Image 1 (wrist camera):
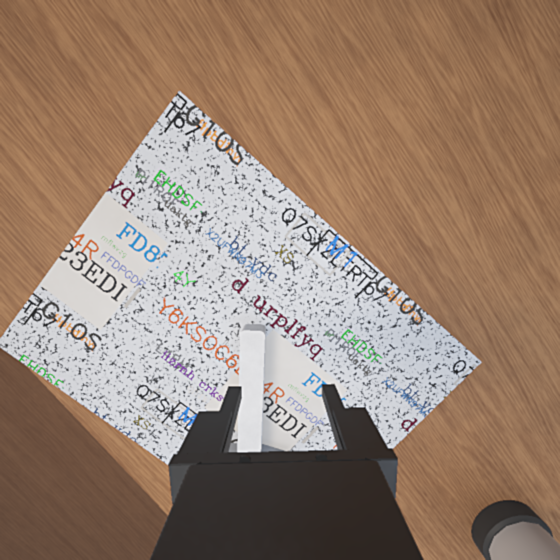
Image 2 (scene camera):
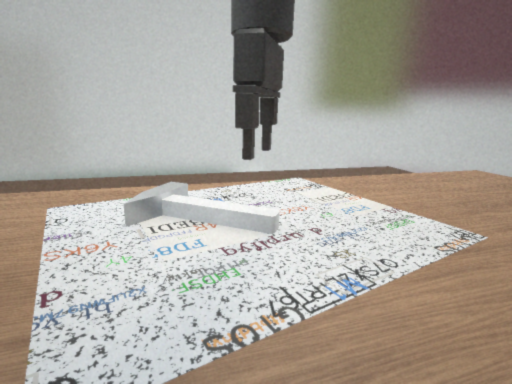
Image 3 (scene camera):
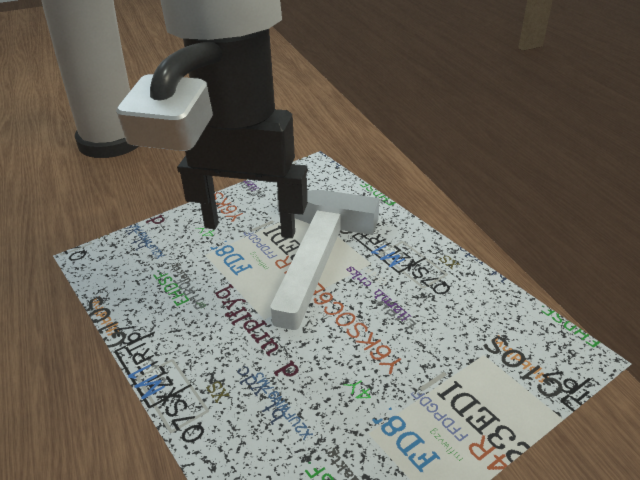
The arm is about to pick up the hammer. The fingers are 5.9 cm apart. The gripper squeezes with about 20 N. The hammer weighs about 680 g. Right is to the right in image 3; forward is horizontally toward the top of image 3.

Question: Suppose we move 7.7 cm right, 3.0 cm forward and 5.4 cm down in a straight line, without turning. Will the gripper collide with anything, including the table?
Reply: No
